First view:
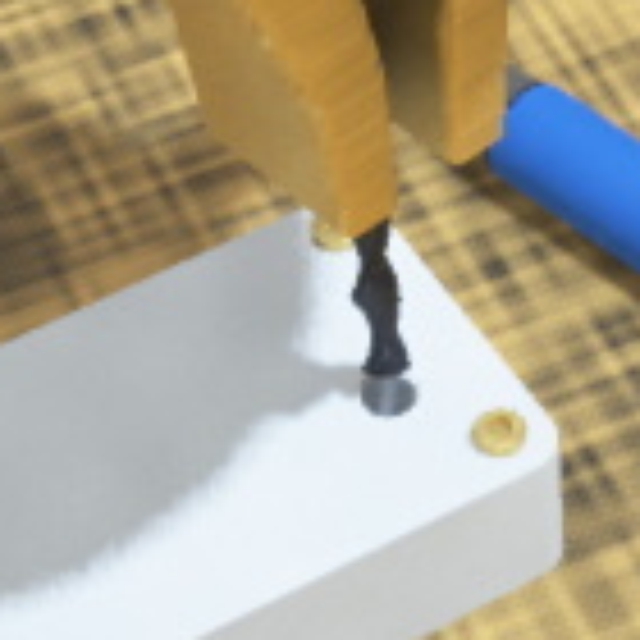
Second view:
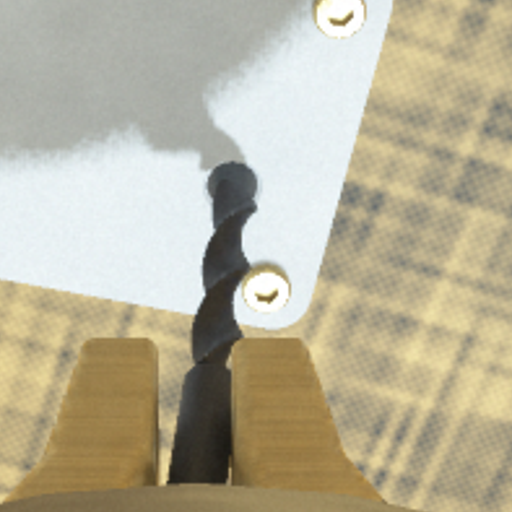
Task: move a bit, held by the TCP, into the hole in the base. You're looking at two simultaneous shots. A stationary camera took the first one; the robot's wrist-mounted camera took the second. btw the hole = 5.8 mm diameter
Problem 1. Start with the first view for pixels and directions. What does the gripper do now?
Tilt the bit's tail end 6° away from the viewer, pivoting on its leading end. Shift the bit 0.6 mm toward the viewer. Then push it straight in.
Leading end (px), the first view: (386,368)
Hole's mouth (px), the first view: (388,392)
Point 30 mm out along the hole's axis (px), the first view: (367,192)
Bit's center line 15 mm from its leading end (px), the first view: (373,282)
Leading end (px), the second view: (236,194)
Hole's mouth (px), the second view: (232,187)
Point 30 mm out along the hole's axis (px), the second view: (238,314)
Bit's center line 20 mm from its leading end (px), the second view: (223,289)
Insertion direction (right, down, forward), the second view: [0.00, -0.47, 0.88]
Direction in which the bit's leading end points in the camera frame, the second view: [0.09, -0.53, 0.84]
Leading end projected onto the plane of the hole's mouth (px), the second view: (236,183)
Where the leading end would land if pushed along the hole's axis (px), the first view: (388,388)
